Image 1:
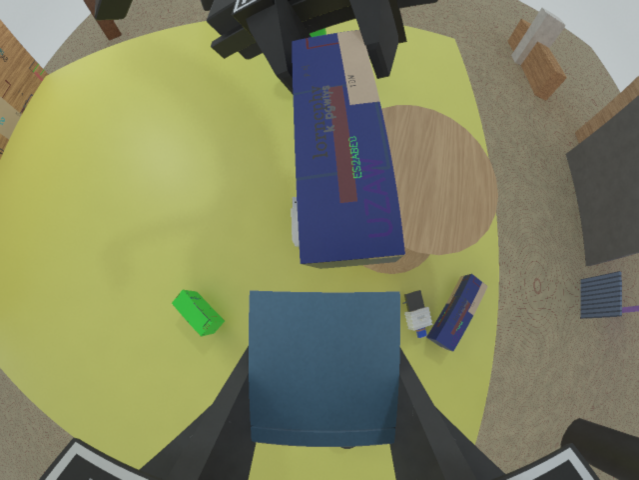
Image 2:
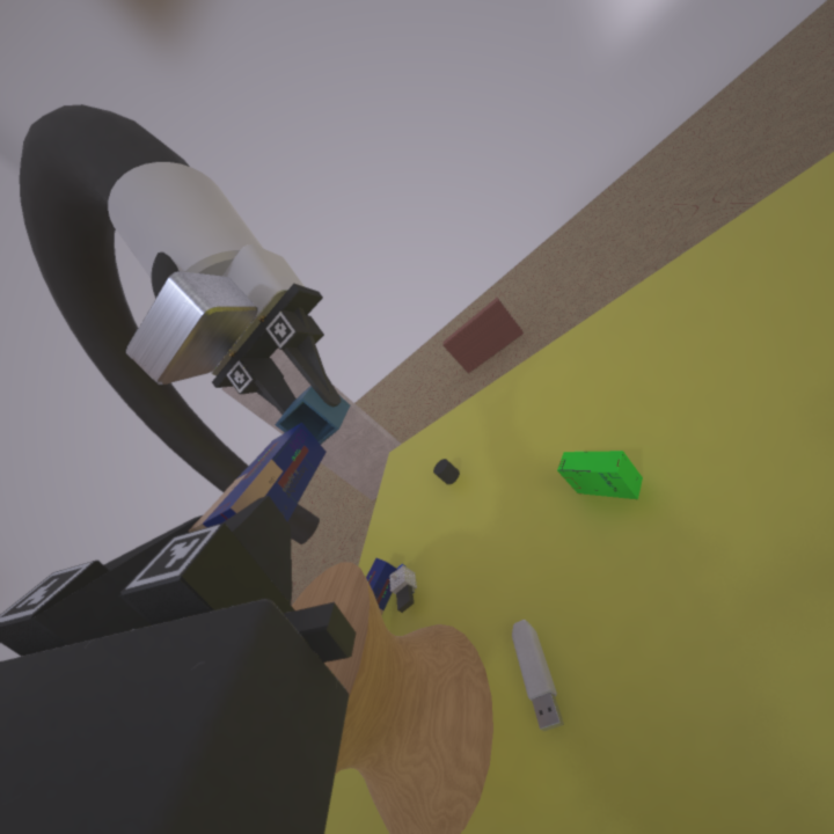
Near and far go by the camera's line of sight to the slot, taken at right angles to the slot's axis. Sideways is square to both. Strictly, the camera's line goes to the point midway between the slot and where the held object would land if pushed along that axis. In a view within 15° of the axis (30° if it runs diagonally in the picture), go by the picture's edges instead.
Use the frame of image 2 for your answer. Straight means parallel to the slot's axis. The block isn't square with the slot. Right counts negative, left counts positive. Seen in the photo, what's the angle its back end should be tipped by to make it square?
-3°
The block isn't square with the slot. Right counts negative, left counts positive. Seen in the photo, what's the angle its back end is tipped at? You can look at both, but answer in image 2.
3°
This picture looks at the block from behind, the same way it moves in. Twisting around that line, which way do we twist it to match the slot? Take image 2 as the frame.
Counterclockwise.
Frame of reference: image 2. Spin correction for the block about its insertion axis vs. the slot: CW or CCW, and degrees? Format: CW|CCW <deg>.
CCW 10
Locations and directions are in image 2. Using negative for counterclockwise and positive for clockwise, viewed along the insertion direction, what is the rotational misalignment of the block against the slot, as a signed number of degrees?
+10°
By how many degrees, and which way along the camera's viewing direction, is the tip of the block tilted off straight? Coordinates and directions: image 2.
5° away from the camera
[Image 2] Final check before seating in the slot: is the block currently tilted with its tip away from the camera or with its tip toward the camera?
It is tilted with its tip 5° away from the camera.
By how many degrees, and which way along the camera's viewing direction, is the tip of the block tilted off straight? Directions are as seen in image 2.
5° away from the camera
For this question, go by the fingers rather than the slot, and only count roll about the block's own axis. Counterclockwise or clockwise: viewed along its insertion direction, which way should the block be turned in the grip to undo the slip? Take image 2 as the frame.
It should be turned clockwise in the grip.
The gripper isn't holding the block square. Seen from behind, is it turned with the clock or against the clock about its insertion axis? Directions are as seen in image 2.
It's turned against the clock.
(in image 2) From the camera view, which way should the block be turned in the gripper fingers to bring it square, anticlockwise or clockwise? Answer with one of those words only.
clockwise
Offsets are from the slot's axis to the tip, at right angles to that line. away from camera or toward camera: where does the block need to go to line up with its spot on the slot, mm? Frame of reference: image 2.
toward camera, 8.6 mm
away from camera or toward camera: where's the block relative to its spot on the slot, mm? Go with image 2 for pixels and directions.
away from camera, 8.6 mm
